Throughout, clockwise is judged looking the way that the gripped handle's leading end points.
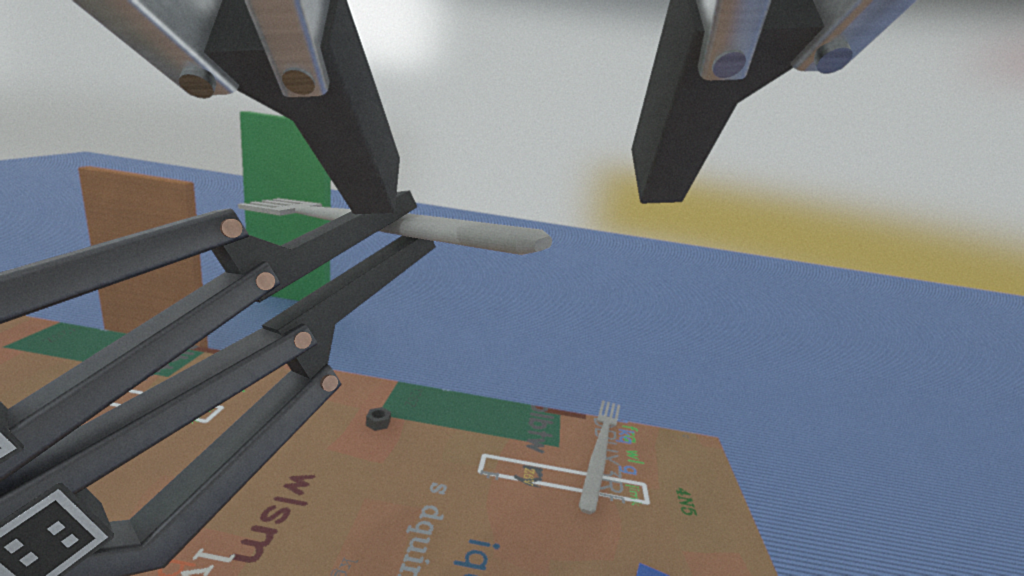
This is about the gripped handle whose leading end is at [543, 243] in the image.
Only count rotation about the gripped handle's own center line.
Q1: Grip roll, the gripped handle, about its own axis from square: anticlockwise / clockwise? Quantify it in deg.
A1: 18° anticlockwise
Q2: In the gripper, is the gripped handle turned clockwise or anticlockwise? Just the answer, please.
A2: Anticlockwise
